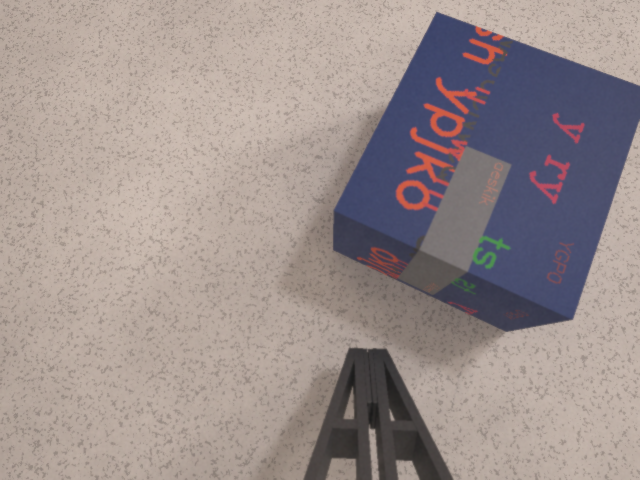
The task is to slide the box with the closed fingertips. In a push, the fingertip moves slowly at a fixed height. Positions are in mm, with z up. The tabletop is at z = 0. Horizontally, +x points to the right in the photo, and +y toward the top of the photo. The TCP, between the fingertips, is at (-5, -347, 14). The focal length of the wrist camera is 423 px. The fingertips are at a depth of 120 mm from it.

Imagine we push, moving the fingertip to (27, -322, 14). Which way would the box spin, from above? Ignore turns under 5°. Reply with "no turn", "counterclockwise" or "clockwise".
counterclockwise
